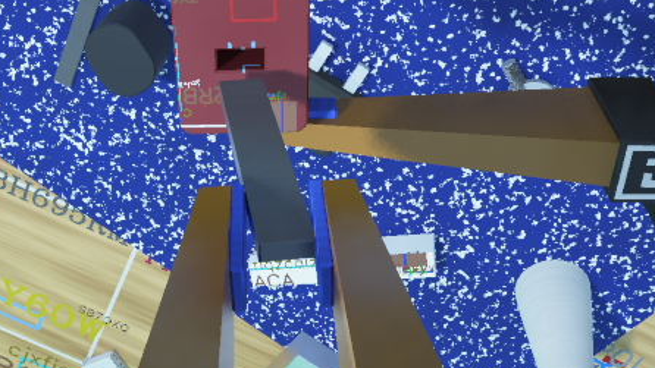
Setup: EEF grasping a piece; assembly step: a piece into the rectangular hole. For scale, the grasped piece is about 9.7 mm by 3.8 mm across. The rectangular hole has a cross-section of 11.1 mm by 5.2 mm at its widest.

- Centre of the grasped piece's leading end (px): (240, 87)
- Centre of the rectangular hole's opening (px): (240, 60)
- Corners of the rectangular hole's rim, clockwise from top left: (216, 50), (264, 49), (264, 70), (217, 71)
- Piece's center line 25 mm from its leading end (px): (254, 136)
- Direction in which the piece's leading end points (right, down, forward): [-0.12, -0.57, 0.81]
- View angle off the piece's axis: 24.2 degrees

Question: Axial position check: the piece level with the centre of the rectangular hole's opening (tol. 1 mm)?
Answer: No
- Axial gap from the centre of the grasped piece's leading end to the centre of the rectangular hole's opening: 10 mm
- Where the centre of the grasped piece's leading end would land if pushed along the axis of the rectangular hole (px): (240, 68)
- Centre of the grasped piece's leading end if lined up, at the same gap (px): (240, 78)

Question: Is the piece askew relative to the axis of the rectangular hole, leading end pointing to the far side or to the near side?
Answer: Far side

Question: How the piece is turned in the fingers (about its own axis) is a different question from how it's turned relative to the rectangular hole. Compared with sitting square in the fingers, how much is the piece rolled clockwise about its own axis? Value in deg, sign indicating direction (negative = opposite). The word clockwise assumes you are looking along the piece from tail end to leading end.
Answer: 2.4

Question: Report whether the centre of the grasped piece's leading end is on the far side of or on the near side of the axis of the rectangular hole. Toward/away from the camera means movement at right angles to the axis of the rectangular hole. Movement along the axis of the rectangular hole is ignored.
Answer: Far side

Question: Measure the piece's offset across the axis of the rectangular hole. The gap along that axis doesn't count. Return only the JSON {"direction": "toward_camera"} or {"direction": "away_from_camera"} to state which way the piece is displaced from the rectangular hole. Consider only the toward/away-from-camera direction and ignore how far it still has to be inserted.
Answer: {"direction": "away_from_camera"}

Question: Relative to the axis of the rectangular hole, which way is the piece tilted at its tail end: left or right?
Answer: Right

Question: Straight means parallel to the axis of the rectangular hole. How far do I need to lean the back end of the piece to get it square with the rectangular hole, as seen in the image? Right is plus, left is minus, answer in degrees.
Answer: -7.1°

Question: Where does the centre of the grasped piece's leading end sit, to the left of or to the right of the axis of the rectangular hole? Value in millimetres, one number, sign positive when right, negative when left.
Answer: 0
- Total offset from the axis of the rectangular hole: 2 mm
